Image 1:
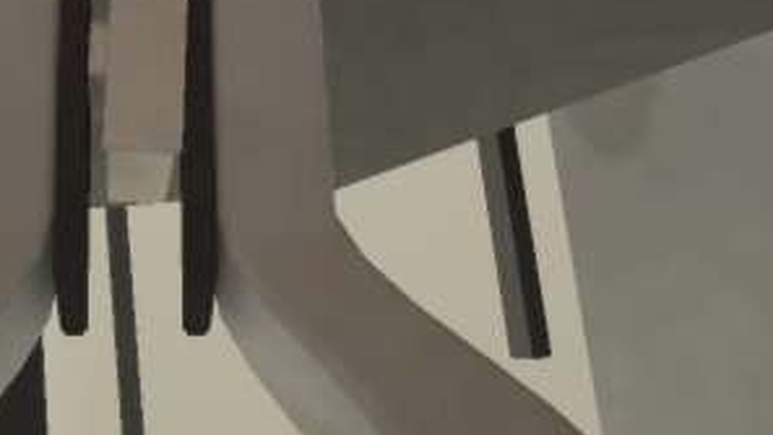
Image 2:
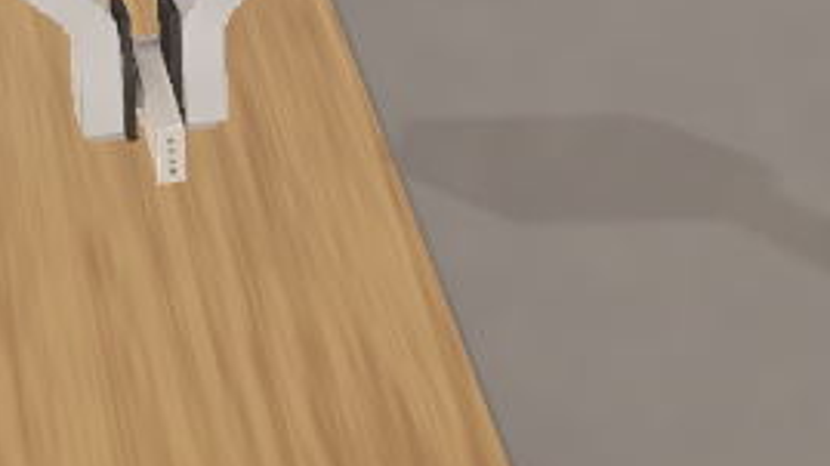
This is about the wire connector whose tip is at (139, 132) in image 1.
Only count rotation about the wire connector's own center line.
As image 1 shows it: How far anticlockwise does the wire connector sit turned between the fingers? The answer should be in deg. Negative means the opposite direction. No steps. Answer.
-3
